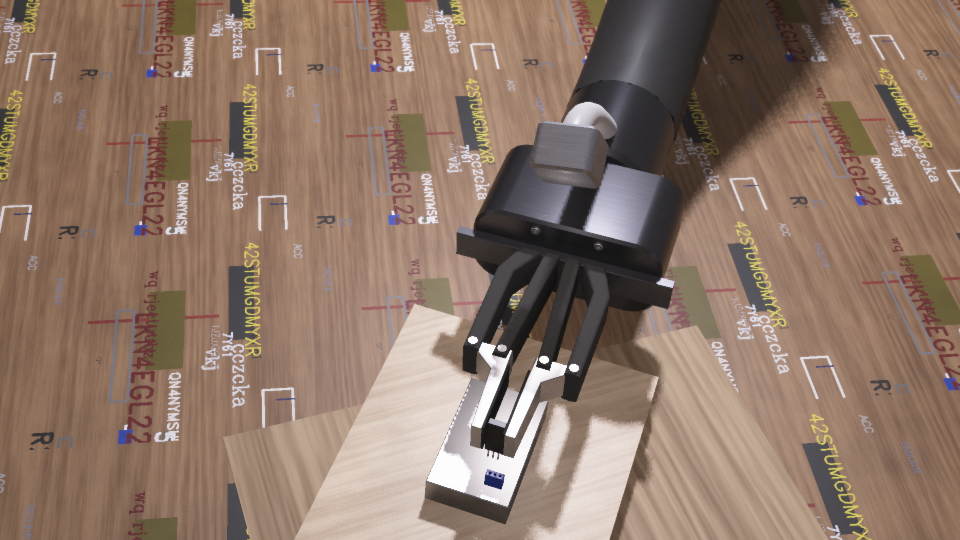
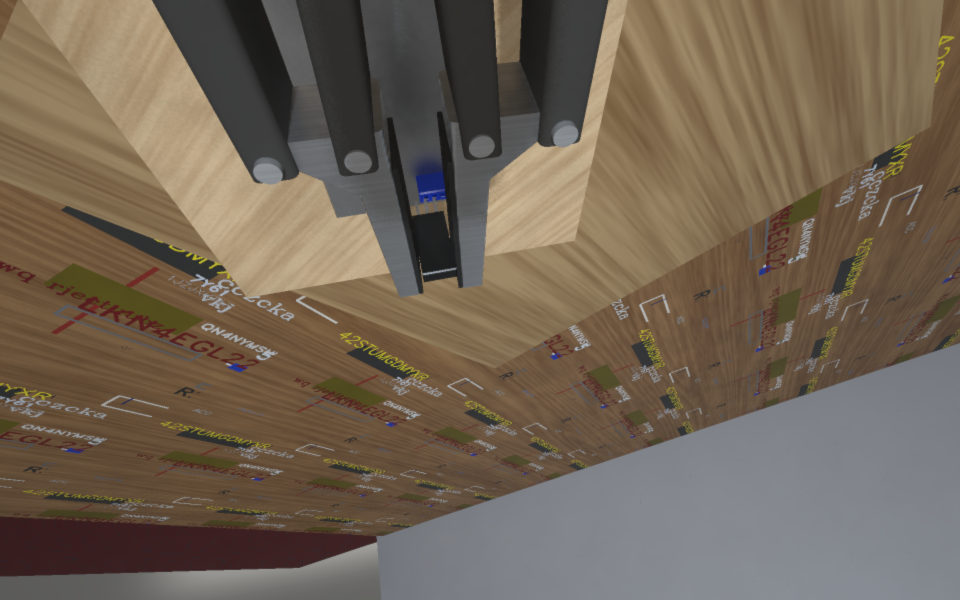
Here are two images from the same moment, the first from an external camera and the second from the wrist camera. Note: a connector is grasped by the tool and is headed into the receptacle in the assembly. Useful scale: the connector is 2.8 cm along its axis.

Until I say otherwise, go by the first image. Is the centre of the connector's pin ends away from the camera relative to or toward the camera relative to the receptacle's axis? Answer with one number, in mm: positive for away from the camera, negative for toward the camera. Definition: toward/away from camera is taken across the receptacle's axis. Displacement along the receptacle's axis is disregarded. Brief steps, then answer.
The first image: tip at (492, 457), receptacle at (495, 474)
The second image: tip at (424, 199), receptacle at (434, 196)
Let g be the gap along the axis, d the offset away from the first image's camera, and s the offset to the right in the first image
s ≈ -2.2 mm
In the first image it looks 7.7 mm out along the axis: 0.57 g + 0.82 d = 7.7
In the second image it looks 0.2 mm out along the axis: 0.68 g - 0.73 d - 0.1 s = 0.2
Solving: g = 5.8 mm, d = 5.4 mm
Final answer: +5.4
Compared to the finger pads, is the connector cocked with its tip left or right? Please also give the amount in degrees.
Left, 2 deg
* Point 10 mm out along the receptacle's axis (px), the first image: (496, 462)
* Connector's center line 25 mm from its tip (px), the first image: (497, 426)
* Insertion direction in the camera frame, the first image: [-0.07, 0.69, 0.72]
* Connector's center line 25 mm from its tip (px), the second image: (438, 267)
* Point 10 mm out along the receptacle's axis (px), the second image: (439, 220)
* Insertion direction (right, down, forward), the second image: [-0.20, -0.80, 0.56]
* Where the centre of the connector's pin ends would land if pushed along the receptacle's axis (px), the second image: (422, 185)
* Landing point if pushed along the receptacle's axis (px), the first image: (491, 464)
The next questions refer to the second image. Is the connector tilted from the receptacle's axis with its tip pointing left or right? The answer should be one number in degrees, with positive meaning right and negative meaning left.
0
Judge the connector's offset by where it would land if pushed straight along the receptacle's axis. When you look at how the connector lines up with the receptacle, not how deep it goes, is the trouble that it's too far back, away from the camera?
No
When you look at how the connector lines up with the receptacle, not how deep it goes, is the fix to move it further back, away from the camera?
Yes
